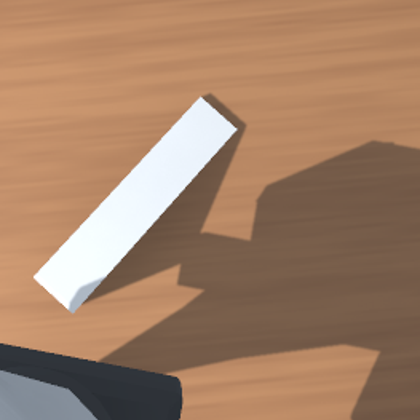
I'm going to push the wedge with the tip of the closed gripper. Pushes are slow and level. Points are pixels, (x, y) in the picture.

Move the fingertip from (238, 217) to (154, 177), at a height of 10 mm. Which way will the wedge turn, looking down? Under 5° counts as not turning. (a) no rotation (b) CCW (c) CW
b
